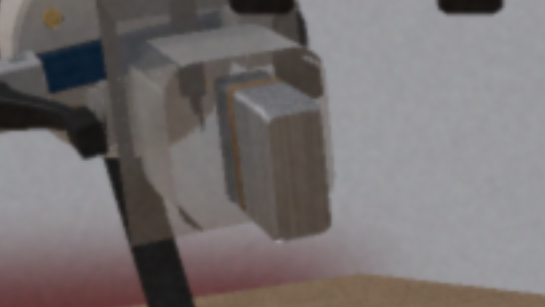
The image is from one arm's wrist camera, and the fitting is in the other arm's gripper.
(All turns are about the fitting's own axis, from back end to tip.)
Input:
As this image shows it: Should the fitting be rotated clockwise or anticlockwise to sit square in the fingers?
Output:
Anticlockwise
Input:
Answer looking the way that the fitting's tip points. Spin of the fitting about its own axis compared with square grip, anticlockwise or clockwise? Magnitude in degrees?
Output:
Anticlockwise, 4.9°
